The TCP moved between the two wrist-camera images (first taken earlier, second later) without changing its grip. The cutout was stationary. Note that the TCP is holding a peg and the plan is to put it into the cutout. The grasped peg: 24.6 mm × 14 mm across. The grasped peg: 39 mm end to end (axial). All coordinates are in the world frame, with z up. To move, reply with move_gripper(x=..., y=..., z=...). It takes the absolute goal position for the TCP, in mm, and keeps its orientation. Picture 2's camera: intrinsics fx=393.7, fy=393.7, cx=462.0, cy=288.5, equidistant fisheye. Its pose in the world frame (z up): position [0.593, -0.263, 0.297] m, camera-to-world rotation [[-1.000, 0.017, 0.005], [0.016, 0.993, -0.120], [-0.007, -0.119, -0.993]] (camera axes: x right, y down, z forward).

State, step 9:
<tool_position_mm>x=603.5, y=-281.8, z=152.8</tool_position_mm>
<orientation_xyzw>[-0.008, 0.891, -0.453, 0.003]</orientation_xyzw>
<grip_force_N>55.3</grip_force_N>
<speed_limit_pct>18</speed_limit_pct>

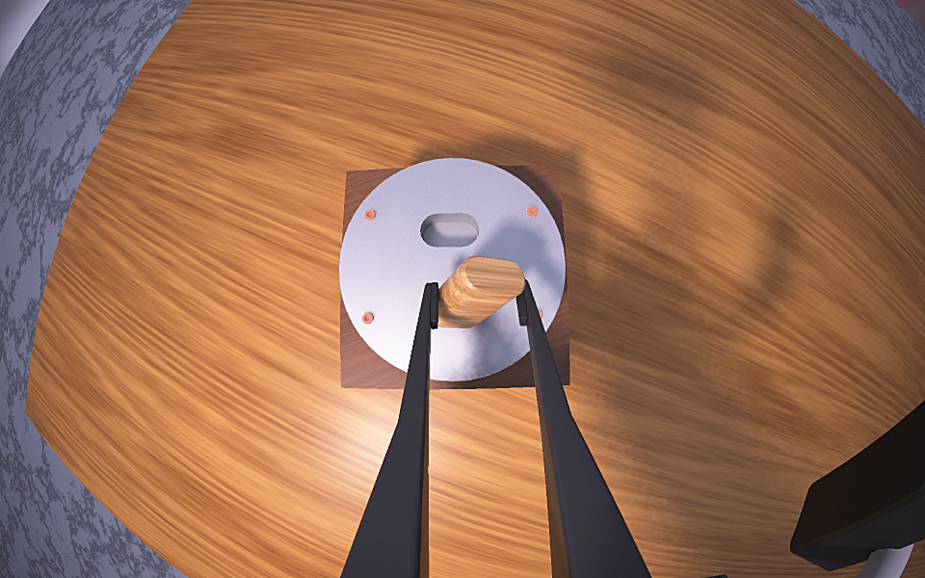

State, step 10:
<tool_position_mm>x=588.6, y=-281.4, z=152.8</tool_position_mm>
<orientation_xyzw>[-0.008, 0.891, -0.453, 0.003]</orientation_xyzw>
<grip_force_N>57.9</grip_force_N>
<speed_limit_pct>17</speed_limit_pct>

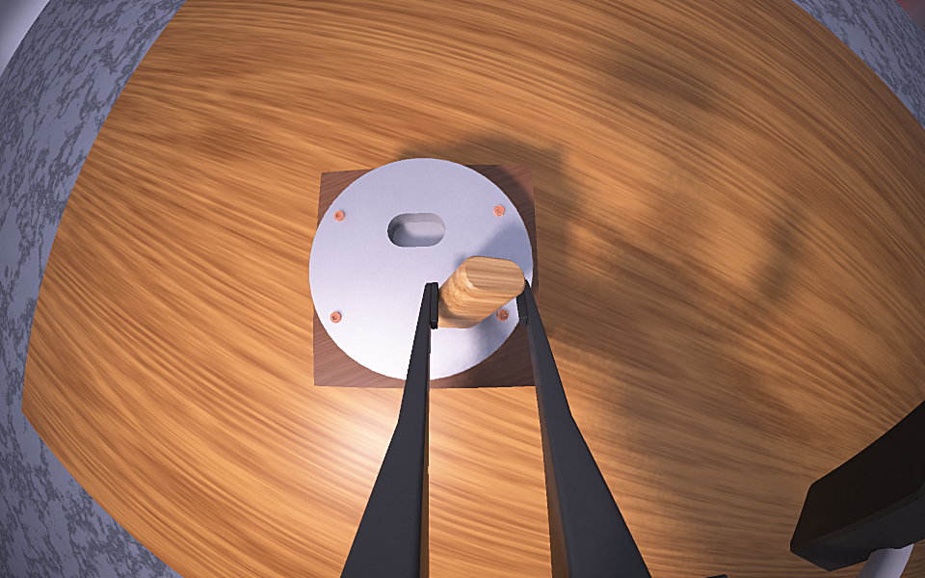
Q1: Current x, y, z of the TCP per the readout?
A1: x=588.6, y=-281.4, z=152.8
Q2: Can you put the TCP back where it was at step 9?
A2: move_gripper(x=603.5, y=-281.8, z=152.8)
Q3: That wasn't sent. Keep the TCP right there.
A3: move_gripper(x=588.6, y=-281.4, z=152.8)
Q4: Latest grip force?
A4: 57.9 N
